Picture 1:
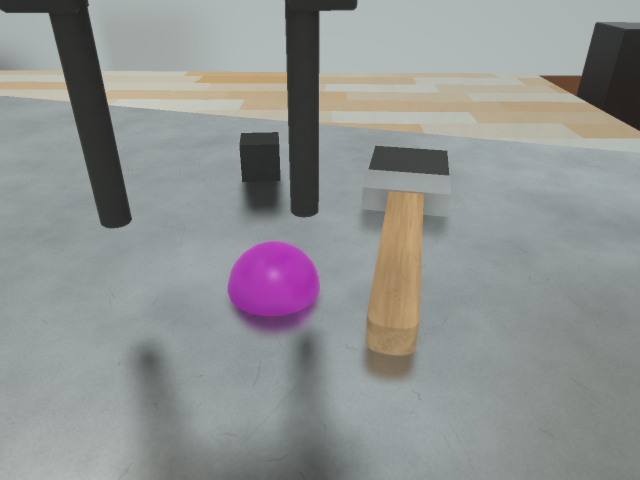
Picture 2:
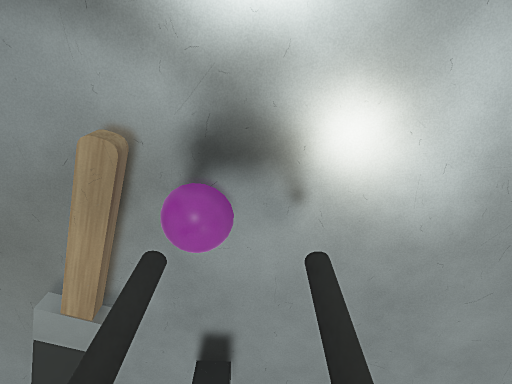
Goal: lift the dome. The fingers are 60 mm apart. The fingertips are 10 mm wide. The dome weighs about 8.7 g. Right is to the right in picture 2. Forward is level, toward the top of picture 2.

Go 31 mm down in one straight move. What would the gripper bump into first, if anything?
The dome
